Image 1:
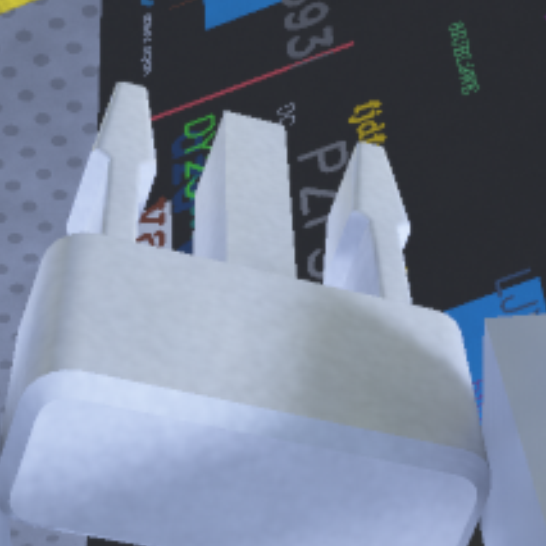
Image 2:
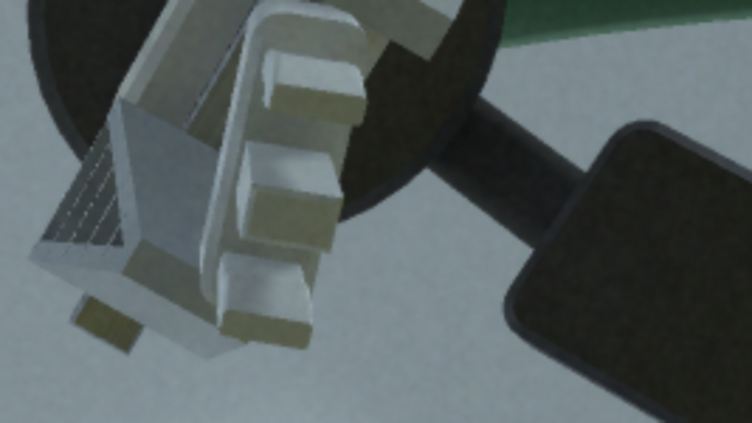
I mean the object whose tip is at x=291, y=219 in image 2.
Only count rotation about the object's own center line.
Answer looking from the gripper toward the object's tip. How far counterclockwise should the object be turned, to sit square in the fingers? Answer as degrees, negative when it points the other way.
19.5
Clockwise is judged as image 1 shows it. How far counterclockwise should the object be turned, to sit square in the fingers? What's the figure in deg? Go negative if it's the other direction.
19.5
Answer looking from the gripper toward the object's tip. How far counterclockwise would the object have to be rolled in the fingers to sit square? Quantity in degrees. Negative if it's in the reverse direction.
19.5
